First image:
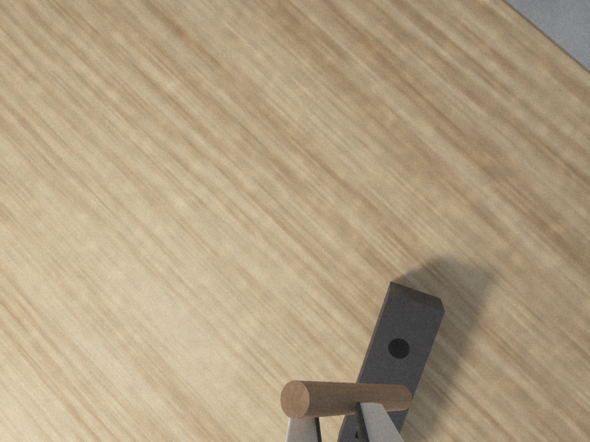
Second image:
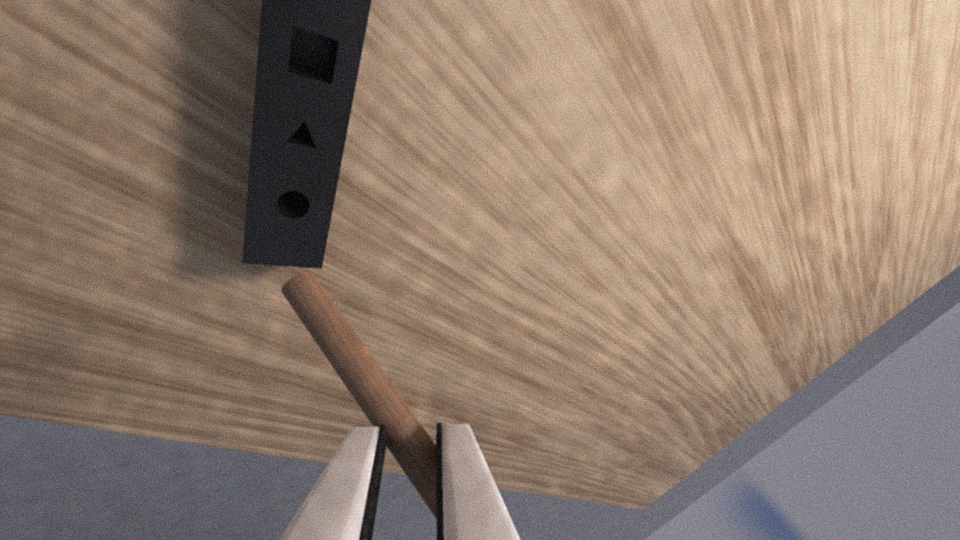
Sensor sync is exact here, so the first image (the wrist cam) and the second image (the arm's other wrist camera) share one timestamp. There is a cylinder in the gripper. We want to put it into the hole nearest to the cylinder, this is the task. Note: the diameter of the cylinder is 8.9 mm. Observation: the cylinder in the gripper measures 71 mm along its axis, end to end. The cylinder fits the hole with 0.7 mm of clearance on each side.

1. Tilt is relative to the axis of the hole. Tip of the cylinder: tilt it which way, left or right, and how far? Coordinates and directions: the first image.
21° to the left

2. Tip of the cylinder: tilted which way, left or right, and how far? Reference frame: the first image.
21° to the right

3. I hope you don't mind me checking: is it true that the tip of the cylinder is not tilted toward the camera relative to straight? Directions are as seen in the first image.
Yes

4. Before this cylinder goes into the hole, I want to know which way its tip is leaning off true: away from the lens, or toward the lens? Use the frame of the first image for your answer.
Away from the lens

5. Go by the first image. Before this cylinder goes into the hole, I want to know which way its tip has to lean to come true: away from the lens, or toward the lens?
Toward the lens
